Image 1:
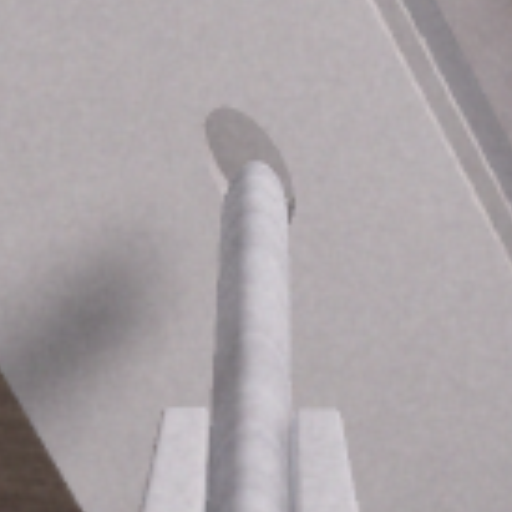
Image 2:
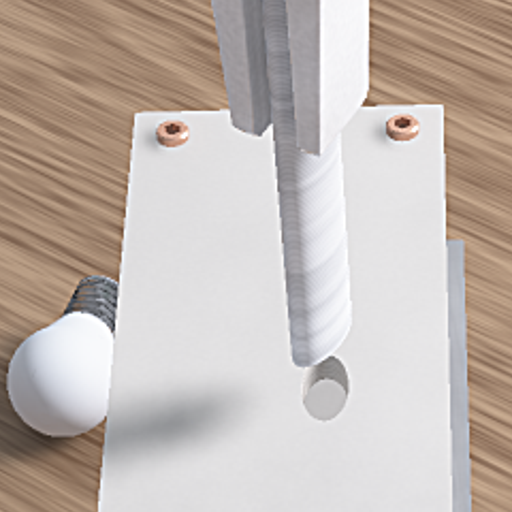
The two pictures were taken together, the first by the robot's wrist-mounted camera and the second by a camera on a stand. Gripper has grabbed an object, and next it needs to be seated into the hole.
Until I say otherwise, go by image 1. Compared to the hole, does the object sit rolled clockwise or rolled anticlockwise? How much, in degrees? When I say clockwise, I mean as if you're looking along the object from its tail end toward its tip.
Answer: clockwise, 29 degrees

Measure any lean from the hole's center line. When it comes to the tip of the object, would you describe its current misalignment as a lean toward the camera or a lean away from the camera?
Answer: Toward

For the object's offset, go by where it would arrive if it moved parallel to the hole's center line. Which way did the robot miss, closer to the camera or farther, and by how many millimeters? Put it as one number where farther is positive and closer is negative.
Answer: +1.2 mm

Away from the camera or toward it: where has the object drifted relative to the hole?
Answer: Away from it
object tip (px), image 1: (254, 228)
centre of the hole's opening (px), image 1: (248, 169)
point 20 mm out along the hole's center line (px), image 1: (244, 265)
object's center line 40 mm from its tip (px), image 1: (249, 497)
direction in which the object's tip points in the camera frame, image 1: [0.00, -0.26, 0.97]
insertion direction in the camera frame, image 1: [0.01, -0.22, 0.98]
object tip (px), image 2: (321, 336)
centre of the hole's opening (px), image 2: (324, 387)
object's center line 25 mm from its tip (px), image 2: (310, 183)
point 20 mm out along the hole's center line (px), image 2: (319, 265)
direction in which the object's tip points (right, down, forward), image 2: [0.10, 0.68, 0.73]
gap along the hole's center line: 9.7 mm
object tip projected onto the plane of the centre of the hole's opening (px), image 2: (324, 394)
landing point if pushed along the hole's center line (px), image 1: (255, 183)
